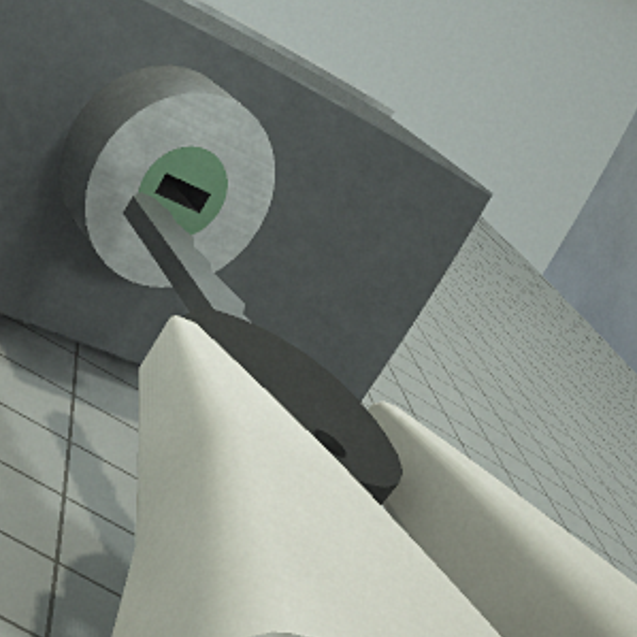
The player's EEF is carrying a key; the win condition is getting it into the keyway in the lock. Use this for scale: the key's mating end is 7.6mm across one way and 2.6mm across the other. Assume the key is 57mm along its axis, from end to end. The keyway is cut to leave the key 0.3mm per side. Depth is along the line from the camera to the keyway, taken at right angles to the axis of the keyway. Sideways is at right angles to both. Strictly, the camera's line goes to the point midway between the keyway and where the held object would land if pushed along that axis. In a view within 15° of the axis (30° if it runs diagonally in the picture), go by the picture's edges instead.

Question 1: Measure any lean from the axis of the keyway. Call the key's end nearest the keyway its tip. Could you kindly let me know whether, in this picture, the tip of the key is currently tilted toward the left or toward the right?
The tip is tilted toward the right.
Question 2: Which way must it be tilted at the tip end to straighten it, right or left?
left
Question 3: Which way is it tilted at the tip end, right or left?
right
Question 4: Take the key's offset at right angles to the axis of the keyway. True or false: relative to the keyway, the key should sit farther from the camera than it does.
True
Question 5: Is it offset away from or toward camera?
Toward
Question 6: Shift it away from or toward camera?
Away
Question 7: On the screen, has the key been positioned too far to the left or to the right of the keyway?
It has been positioned too far to the left.
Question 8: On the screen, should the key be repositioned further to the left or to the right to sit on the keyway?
It should be repositioned further to the right.
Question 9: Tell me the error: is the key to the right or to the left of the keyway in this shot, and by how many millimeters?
To the left, 4.9 millimeters
